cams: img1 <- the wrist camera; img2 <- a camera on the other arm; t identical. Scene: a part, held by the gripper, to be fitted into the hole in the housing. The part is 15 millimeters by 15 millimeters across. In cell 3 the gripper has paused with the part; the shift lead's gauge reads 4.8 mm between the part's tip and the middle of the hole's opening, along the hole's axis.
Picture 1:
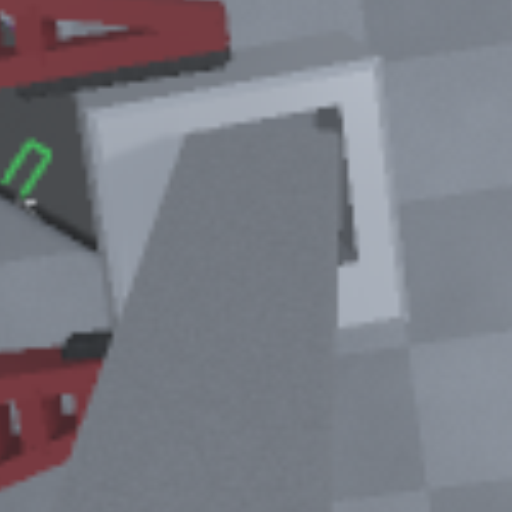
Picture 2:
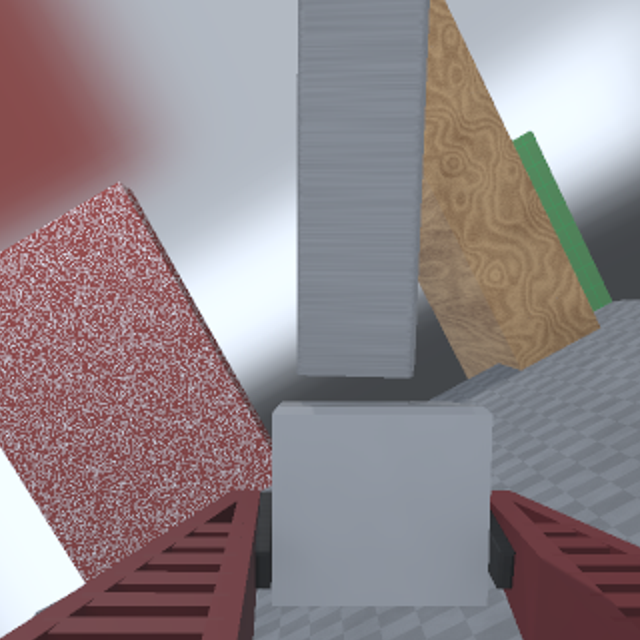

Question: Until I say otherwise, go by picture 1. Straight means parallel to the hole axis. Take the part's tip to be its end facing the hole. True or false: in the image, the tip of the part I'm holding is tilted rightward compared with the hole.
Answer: True
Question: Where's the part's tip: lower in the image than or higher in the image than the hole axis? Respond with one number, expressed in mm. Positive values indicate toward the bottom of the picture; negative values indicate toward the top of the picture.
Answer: 0
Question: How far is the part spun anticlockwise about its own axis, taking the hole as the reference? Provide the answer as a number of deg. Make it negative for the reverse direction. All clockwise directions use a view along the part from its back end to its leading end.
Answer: -9
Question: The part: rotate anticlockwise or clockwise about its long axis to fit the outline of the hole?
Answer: anticlockwise
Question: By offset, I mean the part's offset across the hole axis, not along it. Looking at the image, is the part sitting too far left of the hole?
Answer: Yes
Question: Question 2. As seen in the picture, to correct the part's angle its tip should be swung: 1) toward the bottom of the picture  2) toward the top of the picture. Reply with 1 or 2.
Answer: 1
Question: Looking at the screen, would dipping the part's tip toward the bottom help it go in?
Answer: Yes
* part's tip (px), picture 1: (260, 208)
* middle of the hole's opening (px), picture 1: (270, 198)
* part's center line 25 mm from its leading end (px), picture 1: (249, 268)
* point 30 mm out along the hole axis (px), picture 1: (316, 259)
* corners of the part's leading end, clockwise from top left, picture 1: (183, 130), (341, 129), (336, 285), (181, 284)
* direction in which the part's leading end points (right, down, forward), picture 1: [0.18, -0.39, 0.90]
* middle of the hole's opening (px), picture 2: (358, 403)
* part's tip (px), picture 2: (358, 367)
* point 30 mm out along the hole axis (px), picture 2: (360, 178)
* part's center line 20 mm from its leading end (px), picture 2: (361, 213)
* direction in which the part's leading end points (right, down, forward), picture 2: [0.00, 0.96, 0.29]
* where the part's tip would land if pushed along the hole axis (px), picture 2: (357, 403)
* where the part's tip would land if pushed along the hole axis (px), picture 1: (254, 199)
